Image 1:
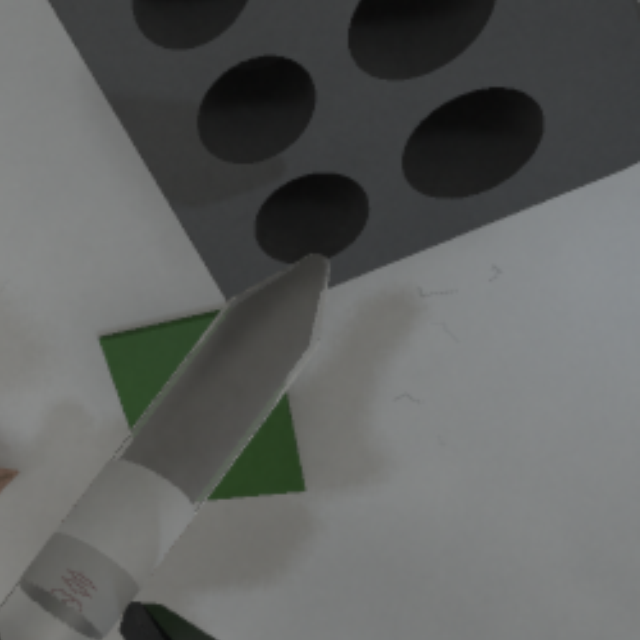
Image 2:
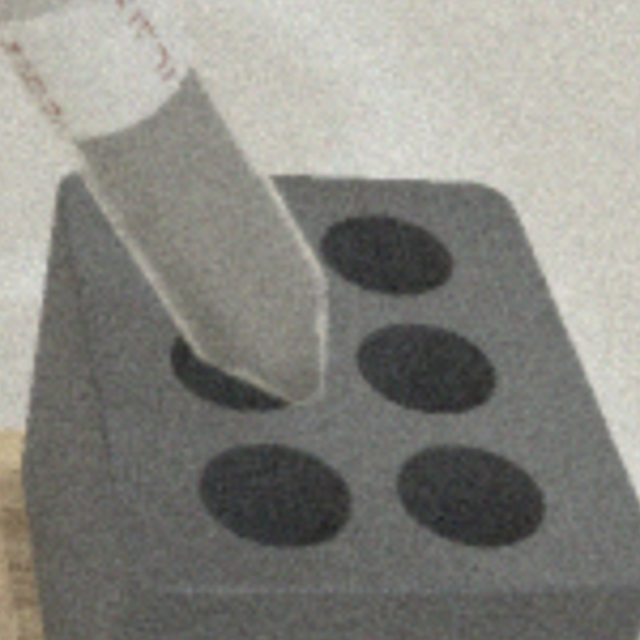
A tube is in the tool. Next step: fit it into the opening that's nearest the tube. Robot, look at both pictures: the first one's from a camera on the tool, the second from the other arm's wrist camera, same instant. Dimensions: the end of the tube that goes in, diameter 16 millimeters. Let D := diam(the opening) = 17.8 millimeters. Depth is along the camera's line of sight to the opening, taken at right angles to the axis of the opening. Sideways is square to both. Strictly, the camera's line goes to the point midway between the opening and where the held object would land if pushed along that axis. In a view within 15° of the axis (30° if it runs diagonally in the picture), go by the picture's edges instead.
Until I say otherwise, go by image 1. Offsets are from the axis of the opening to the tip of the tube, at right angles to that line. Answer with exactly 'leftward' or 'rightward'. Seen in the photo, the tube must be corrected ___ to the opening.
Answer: leftward

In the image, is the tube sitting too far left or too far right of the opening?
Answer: Right

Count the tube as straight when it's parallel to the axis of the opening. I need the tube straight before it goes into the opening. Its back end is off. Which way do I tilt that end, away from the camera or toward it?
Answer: Toward the camera.

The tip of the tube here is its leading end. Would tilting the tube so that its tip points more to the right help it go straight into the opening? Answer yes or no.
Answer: no

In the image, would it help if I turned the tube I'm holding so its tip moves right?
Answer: No
